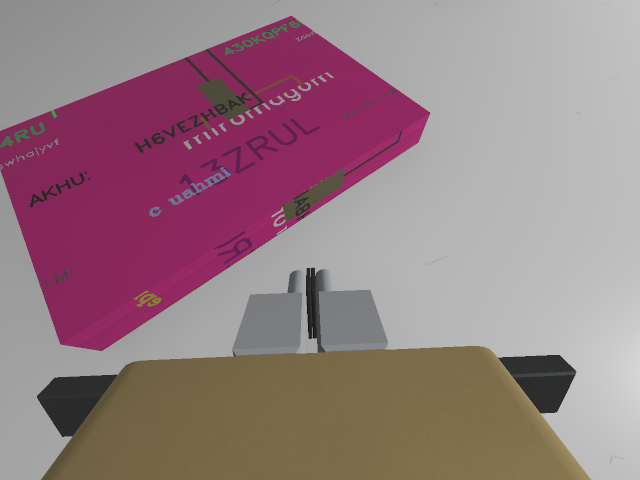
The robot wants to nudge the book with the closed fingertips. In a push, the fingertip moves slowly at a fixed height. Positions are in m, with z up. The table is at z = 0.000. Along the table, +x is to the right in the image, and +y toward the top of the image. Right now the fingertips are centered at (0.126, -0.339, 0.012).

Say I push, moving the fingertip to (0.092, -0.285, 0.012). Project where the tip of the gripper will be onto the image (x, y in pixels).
(243, 183)

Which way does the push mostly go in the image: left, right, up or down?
up

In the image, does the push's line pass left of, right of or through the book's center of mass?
Through it

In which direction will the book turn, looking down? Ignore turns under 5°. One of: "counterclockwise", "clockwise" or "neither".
neither
